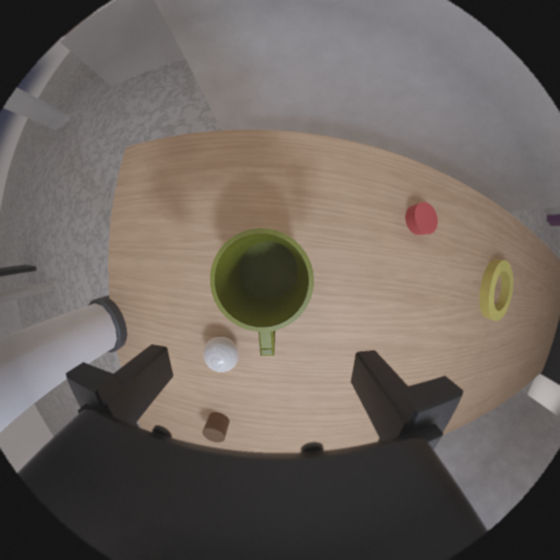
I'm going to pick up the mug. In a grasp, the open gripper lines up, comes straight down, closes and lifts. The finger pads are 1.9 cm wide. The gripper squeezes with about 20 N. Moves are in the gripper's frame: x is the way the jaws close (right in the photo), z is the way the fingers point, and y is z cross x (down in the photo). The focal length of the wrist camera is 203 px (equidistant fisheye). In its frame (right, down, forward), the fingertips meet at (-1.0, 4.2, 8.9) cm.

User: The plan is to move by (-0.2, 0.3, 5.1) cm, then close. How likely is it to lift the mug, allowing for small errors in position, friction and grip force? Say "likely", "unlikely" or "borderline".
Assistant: unlikely

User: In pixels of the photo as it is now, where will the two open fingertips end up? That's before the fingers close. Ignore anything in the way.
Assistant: (202, 331) and (326, 333)

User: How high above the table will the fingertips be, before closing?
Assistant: 9.8 cm
